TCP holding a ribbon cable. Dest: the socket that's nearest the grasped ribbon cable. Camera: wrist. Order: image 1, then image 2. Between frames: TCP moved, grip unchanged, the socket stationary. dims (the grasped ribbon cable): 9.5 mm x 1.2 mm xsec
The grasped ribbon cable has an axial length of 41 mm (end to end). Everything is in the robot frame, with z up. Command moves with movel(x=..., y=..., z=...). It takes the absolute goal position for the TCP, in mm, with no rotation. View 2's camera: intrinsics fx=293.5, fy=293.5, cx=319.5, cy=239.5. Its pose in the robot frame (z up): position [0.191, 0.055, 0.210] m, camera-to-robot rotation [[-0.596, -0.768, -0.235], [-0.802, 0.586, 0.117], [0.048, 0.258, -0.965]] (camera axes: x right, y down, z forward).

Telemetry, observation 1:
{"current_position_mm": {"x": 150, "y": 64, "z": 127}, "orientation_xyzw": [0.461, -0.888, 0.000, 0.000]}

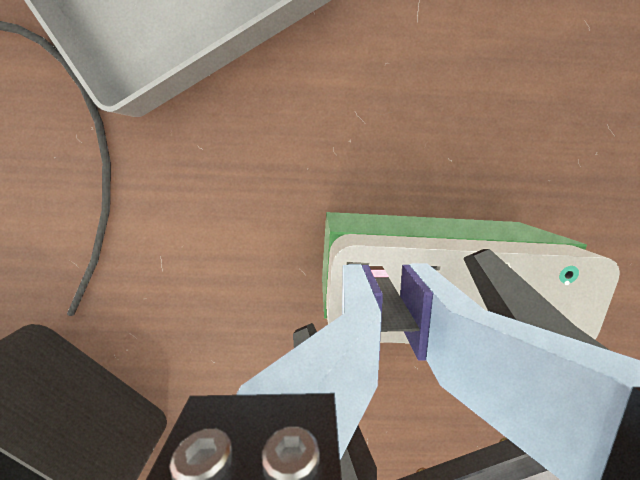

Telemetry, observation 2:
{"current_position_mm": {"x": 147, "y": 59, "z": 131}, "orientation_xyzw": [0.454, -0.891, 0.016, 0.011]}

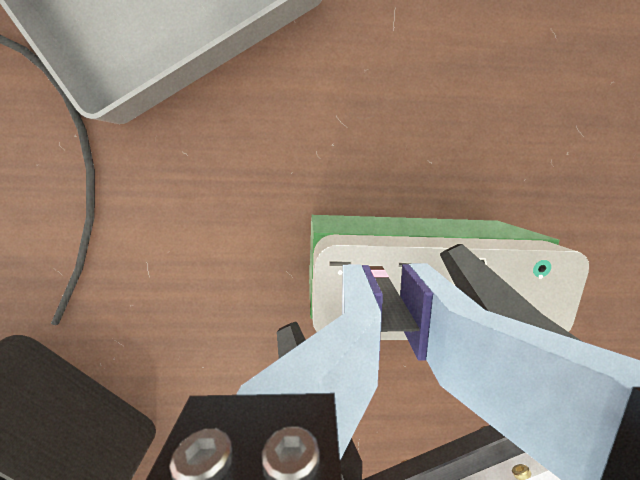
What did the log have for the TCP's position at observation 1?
{"x": 150, "y": 64, "z": 127}
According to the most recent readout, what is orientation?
[0.454, -0.891, 0.016, 0.011]
